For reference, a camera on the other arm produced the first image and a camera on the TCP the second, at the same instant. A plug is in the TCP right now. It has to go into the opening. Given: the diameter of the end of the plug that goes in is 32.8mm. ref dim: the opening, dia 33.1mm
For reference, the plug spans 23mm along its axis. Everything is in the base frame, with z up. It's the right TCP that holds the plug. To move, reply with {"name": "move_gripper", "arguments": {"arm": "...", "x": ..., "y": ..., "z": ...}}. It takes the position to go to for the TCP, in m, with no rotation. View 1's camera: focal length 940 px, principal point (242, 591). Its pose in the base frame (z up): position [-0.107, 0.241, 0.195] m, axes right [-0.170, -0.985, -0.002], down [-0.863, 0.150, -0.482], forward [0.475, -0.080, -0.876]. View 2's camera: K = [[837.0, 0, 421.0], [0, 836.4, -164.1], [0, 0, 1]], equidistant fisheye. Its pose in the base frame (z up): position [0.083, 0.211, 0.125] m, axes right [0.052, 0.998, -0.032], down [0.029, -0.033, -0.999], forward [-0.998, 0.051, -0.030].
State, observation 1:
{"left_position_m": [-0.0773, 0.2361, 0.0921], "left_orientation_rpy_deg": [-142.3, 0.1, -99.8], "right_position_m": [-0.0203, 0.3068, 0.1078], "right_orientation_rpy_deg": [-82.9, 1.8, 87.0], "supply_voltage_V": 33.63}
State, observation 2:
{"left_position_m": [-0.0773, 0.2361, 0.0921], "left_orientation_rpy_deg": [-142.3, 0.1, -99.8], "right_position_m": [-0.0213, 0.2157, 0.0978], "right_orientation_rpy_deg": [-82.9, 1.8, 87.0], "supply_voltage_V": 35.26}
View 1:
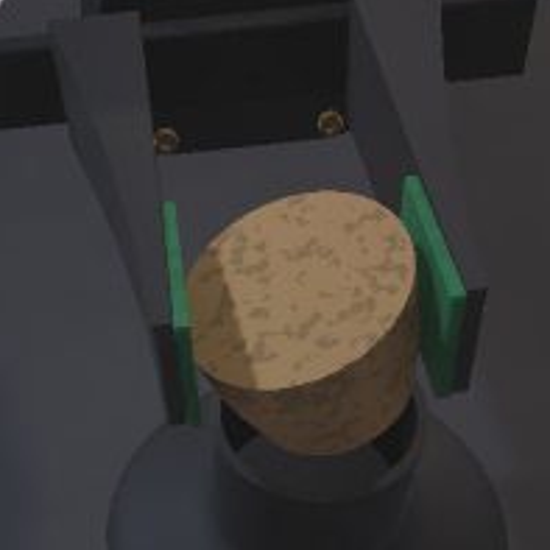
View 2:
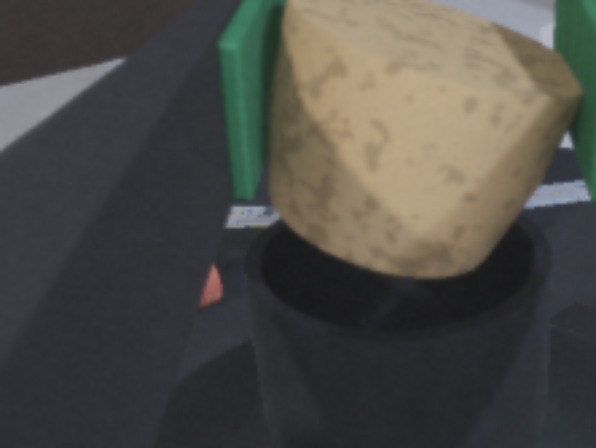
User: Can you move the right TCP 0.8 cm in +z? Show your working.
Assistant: Now at [-0.0213, 0.2157, 0.0978]
Move by [0.0000, 0.0000, 0.0080]
x: -0.0213 + 0.0000 = -0.0213
y: 0.2157 + 0.0000 = 0.2157
z: 0.0978 + 0.0080 = 0.1058
Final answer: {"name": "move_gripper", "arguments": {"arm": "right", "x": -0.0213, "y": 0.2157, "z": 0.1058}}
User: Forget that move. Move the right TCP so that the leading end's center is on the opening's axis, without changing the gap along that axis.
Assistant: {"name": "move_gripper", "arguments": {"arm": "right", "x": -0.0216, "y": 0.2176, "z": 0.0978}}
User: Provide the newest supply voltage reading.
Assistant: 35.26 V
